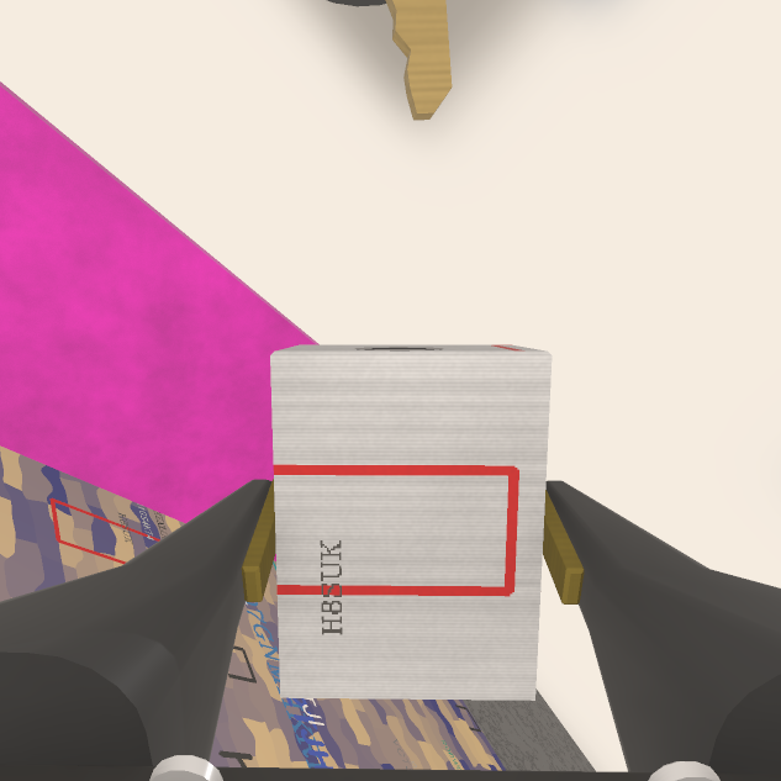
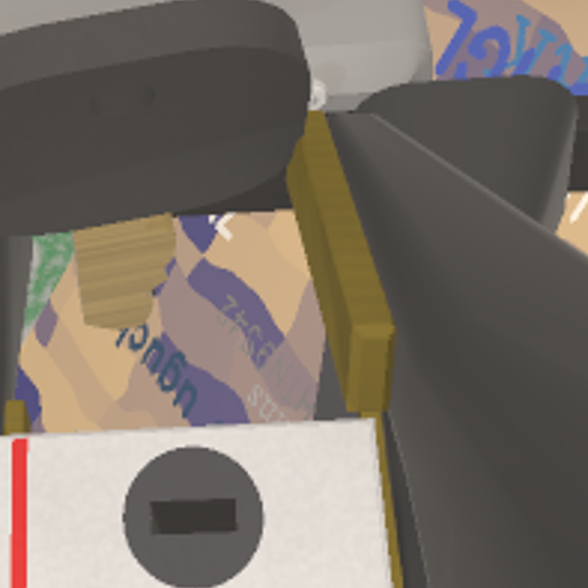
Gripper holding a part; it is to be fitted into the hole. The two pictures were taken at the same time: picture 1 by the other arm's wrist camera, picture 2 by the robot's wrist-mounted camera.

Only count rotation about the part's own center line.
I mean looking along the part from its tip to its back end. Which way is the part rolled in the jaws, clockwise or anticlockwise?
Clockwise
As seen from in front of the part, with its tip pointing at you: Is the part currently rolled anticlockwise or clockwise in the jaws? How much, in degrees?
10.0° clockwise
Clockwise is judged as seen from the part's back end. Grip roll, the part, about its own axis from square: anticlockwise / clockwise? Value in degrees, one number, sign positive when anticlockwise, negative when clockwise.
10.0
